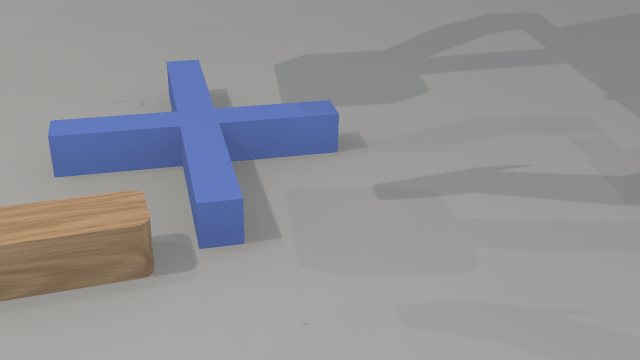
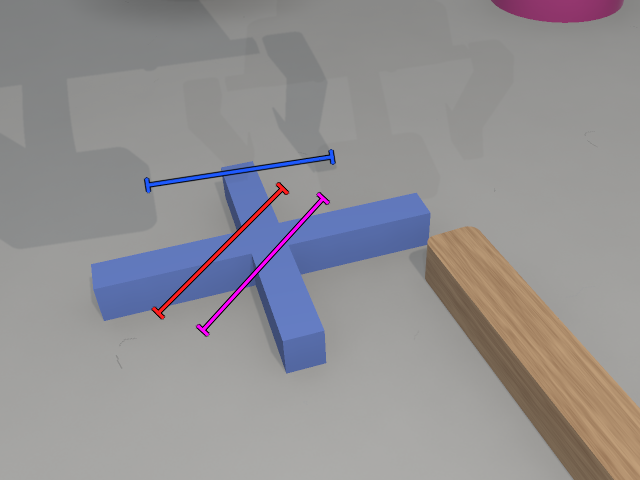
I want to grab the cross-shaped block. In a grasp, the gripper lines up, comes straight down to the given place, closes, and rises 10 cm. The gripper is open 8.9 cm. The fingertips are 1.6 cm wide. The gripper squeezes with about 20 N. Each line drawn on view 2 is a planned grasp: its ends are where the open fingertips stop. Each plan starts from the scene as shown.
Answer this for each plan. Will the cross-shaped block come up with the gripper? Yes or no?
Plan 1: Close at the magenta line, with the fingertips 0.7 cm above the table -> Yes
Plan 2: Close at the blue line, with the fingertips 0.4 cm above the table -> No
